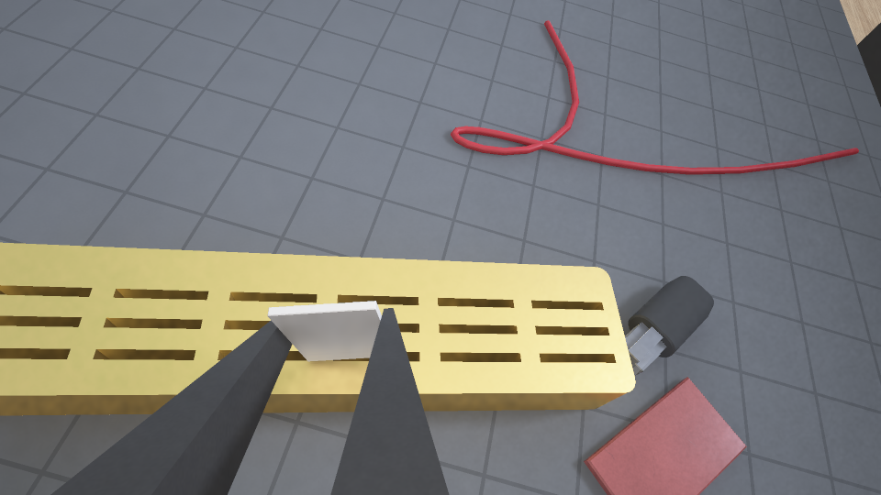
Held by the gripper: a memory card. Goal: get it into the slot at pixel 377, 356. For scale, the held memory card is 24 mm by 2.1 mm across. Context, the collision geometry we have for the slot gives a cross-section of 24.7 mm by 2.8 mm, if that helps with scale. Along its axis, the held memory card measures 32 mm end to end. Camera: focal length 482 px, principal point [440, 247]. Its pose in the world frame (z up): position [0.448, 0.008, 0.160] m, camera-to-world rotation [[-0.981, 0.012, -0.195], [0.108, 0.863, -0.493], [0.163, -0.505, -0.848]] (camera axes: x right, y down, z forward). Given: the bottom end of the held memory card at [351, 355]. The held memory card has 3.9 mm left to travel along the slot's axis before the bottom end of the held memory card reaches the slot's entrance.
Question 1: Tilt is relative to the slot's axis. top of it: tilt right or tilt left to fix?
right

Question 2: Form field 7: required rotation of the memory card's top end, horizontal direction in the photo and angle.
Right, 12°

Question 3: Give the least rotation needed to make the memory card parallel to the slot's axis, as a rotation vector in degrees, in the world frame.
[-2, -12, 0]

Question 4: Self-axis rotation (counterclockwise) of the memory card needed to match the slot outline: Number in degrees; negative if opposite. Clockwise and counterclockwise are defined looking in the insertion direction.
0

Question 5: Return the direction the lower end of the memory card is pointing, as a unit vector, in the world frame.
[-0.21, 0.03, -0.98]

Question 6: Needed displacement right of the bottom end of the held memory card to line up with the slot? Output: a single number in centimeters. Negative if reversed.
0.72

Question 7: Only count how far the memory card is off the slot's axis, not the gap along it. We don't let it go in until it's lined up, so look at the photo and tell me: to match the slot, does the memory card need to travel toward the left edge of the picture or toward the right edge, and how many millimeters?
Toward the right edge, 7.2 mm

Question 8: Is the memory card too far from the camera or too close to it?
Too close to the camera, by 1.4 mm.

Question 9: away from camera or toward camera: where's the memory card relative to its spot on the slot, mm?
toward camera, 1.4 mm

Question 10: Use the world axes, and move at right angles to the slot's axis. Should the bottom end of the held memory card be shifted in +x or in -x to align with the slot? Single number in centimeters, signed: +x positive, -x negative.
-0.73
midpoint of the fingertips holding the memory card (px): [338, 322]
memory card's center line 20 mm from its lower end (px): [334, 328]
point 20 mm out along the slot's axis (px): [381, 331]
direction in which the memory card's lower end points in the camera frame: [0.05, 0.52, 0.85]
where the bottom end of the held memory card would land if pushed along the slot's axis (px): [351, 359]
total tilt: 12 deg
